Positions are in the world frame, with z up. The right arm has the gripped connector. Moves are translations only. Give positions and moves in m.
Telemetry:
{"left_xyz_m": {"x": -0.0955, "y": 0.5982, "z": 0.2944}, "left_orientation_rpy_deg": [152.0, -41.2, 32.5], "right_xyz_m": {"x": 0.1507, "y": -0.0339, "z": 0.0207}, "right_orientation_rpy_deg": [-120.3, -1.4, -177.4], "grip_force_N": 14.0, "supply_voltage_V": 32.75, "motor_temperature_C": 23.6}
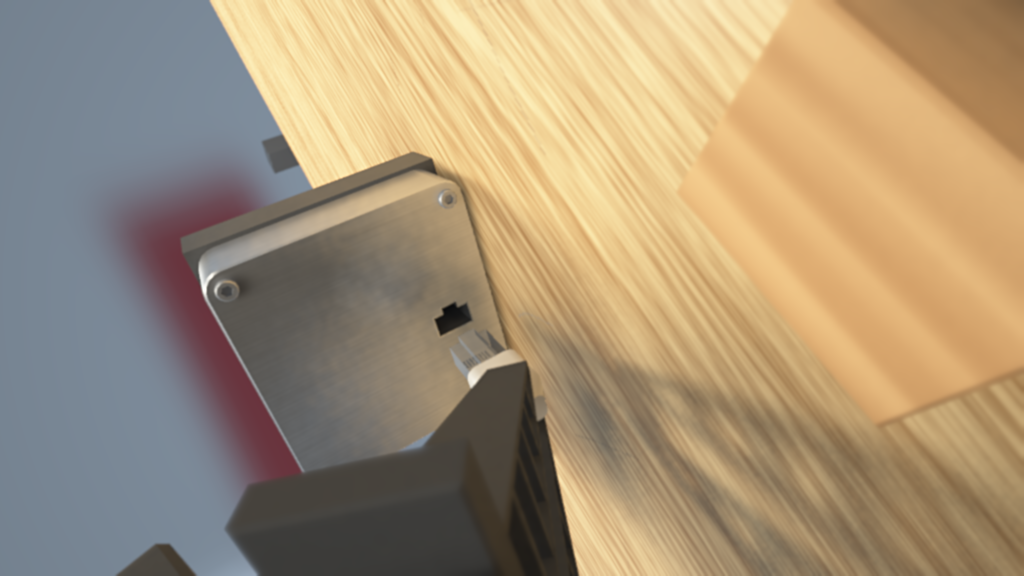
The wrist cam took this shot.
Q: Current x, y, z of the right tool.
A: {"x": 0.1507, "y": -0.0339, "z": 0.0207}
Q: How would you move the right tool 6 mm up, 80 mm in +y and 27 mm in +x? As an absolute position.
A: {"x": 0.1777, "y": 0.0461, "z": 0.0267}
